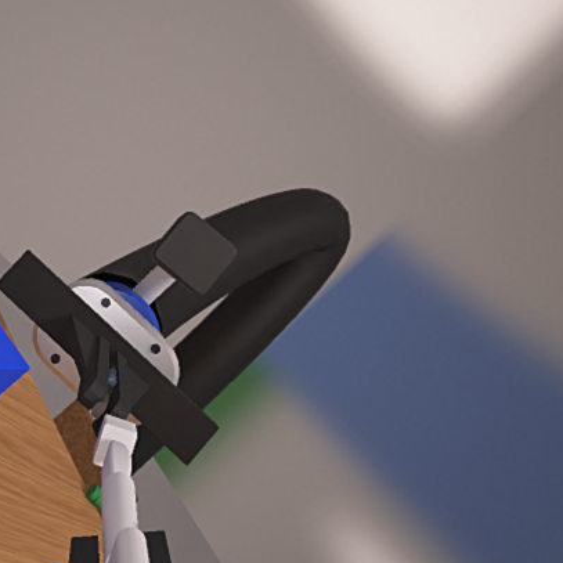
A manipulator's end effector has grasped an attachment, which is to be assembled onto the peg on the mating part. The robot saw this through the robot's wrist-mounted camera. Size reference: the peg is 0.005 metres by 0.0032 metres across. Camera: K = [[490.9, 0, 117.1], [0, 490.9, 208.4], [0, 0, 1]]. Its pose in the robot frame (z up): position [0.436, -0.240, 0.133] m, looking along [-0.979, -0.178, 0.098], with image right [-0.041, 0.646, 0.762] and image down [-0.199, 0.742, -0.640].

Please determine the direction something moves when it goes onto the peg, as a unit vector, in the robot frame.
[-1.00, 0.00, 0.02]

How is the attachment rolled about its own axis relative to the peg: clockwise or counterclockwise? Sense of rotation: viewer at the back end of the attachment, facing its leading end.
Counterclockwise

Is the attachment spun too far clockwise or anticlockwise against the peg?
anticlockwise

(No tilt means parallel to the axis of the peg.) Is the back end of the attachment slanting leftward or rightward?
It slants rightward.

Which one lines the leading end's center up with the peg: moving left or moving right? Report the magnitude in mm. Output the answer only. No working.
Left, 5.0 mm

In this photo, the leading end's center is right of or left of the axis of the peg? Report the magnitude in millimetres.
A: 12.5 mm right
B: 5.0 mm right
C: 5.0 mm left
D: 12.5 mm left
B

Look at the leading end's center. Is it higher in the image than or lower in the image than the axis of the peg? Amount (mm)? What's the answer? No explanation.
Lower, 7.5 mm

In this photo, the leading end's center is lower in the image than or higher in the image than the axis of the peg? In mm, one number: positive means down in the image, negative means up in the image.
+7.5

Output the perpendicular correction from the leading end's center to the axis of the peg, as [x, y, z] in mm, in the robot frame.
[0.0, -8.9, 1.0]

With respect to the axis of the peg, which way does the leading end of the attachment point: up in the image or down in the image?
Up

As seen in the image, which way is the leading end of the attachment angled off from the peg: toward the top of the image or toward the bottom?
top

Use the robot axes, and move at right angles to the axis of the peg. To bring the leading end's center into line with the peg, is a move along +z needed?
Yes
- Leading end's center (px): (114, 437)
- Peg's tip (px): (98, 409)
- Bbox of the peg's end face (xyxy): [91, 402, 105, 417]
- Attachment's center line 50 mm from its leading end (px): (120, 532)

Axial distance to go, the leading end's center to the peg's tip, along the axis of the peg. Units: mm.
Hard to tell when looking along the axis: roughly 0 to 7 mm. A look from the side would settle it.
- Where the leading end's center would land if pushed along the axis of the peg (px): (114, 436)
